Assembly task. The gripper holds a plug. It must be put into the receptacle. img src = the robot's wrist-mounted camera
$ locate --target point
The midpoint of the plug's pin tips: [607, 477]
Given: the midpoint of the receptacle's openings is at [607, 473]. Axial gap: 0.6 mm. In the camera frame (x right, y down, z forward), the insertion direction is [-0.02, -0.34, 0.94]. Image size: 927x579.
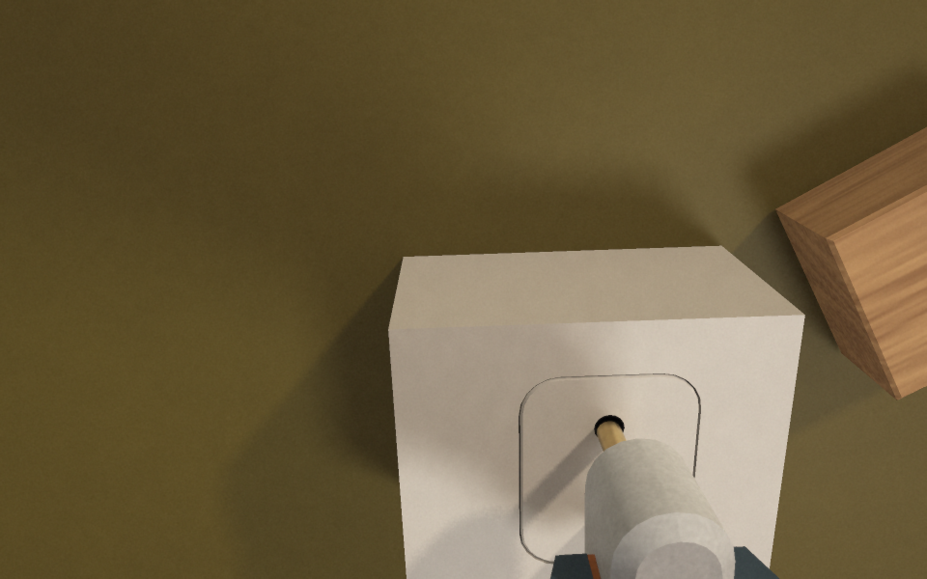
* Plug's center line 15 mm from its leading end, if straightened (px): [626, 531]
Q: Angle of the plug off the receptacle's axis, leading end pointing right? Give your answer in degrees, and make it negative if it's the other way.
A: -1.1
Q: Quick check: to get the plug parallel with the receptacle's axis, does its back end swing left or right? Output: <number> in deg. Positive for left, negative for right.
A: +1.1
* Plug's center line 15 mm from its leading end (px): [627, 528]
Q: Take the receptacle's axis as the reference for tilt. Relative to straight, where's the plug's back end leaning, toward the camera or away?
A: It's leaning toward the camera.
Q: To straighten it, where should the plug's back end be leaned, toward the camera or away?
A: It should be leaned away from the camera.
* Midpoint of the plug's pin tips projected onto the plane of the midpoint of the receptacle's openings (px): [607, 475]
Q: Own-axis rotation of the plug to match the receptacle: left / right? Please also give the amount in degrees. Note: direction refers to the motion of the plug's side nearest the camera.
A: 1.0 degrees right
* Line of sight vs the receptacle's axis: 36.1 degrees
